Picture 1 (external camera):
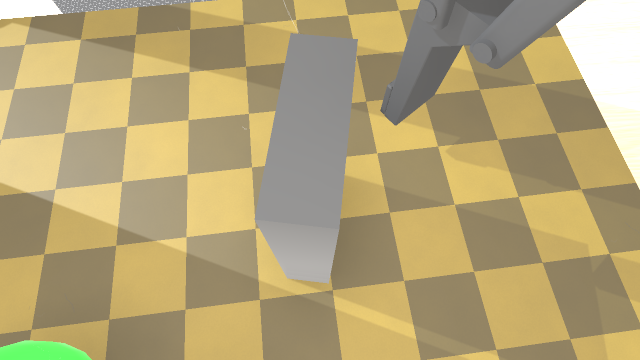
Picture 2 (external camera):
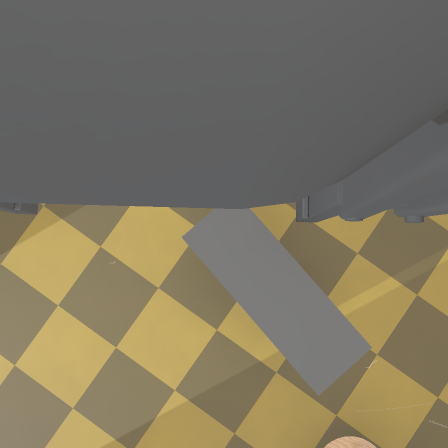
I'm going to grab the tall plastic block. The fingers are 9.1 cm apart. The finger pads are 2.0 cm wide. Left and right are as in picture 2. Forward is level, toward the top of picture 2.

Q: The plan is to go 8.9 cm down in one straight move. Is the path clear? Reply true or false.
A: true
